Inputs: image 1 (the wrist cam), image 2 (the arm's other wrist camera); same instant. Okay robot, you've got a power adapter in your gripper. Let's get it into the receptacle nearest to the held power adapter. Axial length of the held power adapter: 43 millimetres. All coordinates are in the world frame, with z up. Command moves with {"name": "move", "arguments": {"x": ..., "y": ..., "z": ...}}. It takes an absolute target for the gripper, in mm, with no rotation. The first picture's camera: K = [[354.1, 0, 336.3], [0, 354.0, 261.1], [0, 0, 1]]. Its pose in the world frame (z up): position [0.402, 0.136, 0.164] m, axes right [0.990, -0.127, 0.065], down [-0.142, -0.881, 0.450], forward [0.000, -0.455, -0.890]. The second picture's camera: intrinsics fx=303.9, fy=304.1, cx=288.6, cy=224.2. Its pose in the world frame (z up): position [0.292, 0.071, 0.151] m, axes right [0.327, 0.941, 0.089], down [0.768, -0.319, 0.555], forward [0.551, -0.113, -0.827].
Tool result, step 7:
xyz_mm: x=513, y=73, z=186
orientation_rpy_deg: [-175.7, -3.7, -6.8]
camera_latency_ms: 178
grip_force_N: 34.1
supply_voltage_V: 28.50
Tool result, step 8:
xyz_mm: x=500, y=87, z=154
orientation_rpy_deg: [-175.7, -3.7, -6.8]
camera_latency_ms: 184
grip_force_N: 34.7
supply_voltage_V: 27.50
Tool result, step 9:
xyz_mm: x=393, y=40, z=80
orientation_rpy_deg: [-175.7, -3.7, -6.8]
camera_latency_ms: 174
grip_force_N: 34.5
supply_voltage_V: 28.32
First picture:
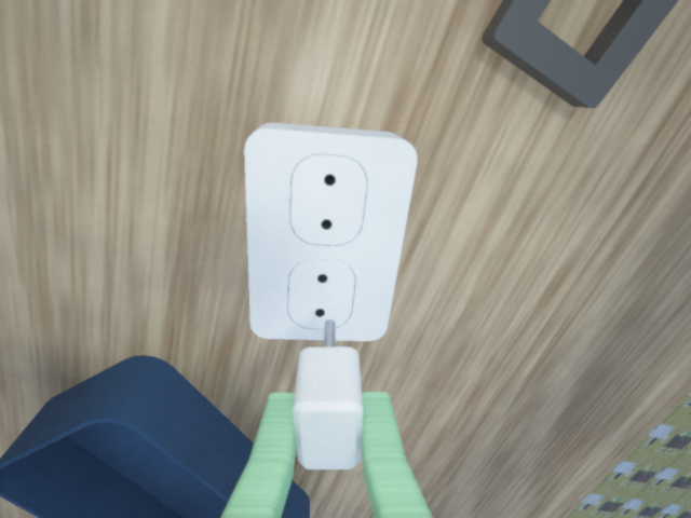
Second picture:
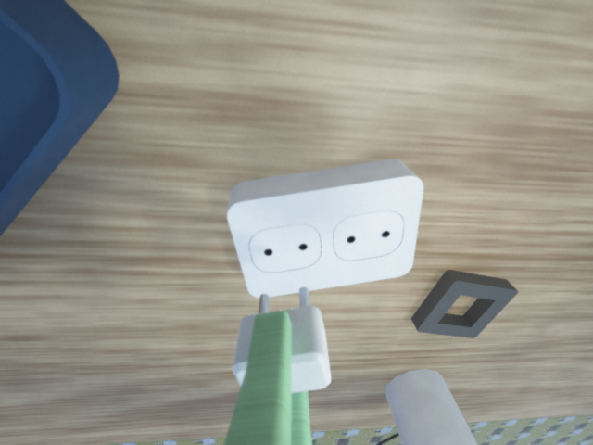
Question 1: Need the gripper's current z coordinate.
80

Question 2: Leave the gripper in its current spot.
{"name": "move", "arguments": {"x": 393, "y": 40, "z": 80}}
